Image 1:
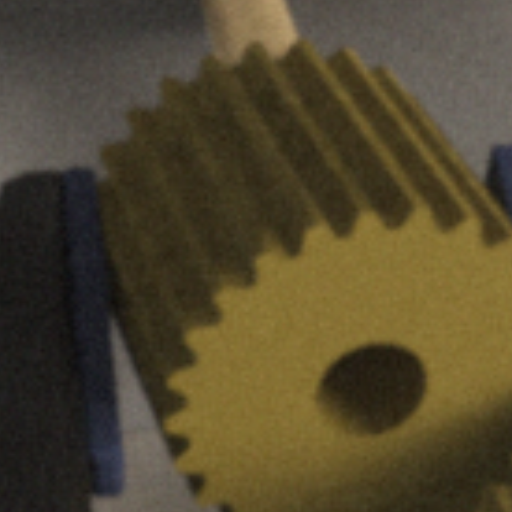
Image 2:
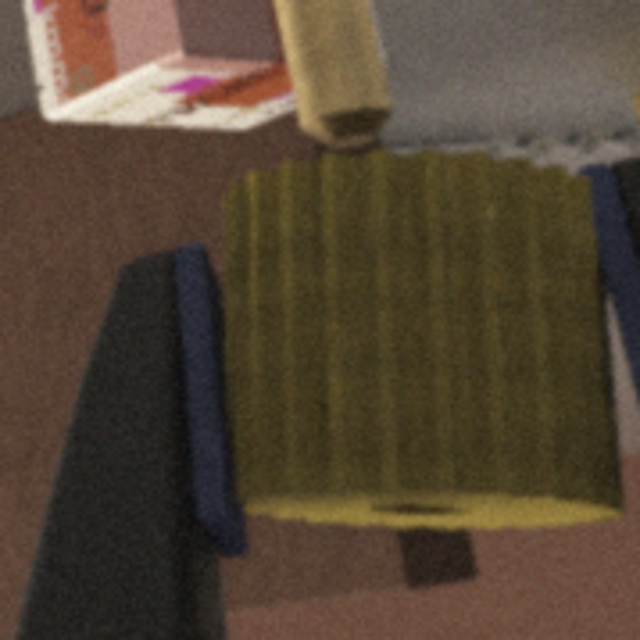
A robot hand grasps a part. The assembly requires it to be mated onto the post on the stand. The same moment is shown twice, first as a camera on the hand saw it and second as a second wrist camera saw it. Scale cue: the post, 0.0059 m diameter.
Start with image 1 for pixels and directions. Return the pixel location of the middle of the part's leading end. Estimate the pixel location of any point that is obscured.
(261,200)

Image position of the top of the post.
(294,158)

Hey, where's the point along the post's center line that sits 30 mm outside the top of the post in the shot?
(389,441)

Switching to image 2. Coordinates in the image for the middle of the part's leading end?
(407,196)

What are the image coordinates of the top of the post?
(352,141)

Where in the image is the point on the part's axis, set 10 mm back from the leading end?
(414,358)

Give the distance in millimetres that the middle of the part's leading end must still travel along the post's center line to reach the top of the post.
4.2 mm

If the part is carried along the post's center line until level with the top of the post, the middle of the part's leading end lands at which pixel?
(392,131)

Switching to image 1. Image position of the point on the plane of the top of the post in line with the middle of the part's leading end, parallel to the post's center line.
(252,168)

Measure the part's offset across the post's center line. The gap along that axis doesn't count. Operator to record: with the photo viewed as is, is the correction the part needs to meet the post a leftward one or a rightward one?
Rightward

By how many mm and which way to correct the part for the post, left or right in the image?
2.7 mm right

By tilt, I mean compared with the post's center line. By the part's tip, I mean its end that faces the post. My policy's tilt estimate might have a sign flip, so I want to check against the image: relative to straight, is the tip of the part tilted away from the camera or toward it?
The tip is tilted toward the camera.

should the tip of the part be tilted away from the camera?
yes

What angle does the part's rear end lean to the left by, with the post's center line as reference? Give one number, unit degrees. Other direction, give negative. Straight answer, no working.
-8

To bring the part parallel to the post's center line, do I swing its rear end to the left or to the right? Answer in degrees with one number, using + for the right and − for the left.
-8

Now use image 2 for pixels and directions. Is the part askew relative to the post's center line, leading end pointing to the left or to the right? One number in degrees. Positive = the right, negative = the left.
10

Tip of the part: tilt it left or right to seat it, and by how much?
Left by 10°

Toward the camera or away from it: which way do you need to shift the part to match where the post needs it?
Away

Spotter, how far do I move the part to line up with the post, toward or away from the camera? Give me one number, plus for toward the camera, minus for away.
-0.7 mm
